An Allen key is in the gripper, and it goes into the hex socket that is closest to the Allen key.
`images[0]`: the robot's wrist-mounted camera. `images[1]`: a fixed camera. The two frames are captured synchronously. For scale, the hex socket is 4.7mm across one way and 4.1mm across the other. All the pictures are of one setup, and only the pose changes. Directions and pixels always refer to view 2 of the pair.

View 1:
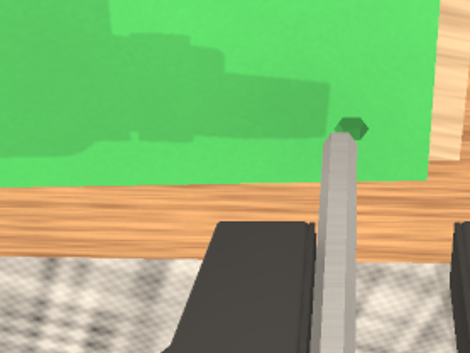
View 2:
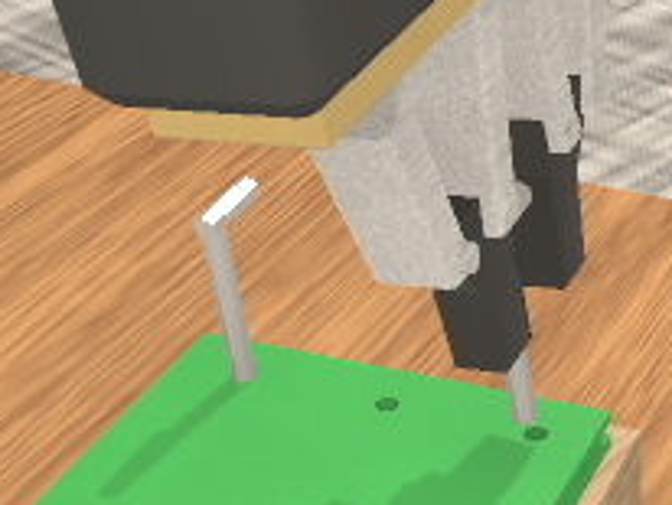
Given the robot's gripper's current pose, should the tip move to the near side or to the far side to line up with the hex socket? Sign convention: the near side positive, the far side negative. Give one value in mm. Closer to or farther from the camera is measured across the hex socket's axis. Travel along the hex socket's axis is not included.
-1
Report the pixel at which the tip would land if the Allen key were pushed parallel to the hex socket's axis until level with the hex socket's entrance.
(526, 437)

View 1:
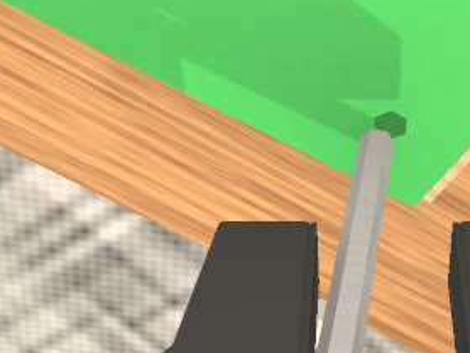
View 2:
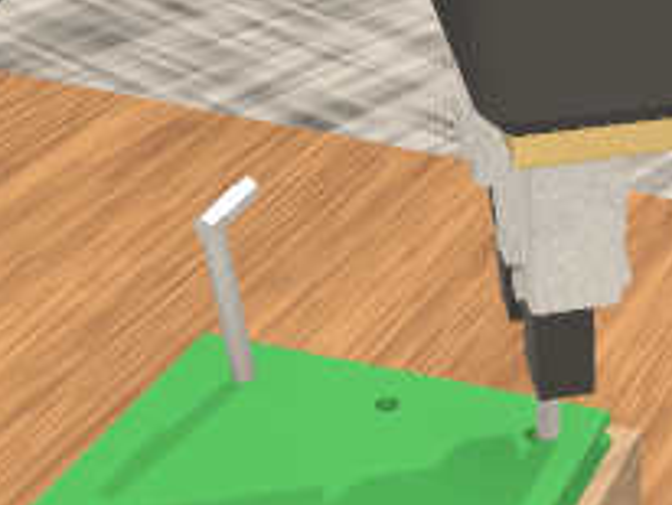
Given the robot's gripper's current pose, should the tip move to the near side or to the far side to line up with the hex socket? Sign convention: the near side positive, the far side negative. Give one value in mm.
-1
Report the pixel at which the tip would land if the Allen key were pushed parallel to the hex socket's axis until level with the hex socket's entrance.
(547, 437)
